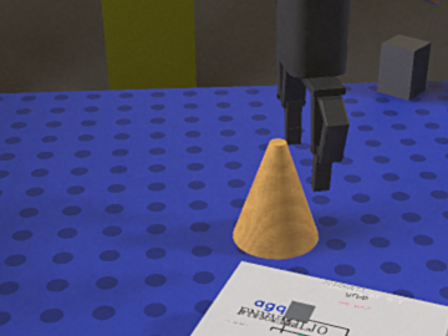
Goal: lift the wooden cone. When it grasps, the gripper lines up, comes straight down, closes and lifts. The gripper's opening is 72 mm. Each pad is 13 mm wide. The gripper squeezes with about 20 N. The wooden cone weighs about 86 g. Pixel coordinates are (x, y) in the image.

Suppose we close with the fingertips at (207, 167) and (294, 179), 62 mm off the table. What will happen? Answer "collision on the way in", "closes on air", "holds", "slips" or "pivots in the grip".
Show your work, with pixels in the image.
Way in: clear.
The fingers overlap it by 25 mm from their tips.
They meet a corner or a slope.
That's too steep for friction to hold.
Answer: slips
